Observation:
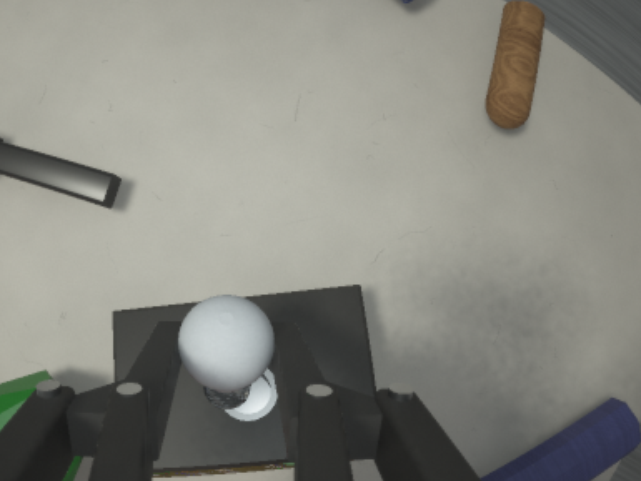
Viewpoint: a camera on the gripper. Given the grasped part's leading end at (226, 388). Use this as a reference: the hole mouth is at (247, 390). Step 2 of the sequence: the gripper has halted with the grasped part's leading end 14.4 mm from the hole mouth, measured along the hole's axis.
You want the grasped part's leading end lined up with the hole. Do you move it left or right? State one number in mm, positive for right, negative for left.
5.3
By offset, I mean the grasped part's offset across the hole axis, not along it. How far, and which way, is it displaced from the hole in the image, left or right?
5.3 mm left
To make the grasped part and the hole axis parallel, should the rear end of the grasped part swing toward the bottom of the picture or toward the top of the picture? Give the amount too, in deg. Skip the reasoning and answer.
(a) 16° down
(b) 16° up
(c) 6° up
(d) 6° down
a
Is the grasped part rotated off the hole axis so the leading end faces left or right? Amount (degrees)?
left, 5°
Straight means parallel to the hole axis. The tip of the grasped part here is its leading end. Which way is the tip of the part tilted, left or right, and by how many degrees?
Left, 5 degrees
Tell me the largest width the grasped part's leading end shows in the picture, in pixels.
46 px
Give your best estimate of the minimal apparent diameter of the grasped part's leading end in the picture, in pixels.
42 px
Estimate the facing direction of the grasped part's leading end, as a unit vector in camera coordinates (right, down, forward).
[0.01, 0.54, 0.84]
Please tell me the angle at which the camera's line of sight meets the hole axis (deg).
7°
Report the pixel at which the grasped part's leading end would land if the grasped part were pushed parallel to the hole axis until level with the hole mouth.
(231, 393)
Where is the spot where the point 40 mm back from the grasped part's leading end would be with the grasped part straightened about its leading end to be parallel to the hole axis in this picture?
(208, 368)
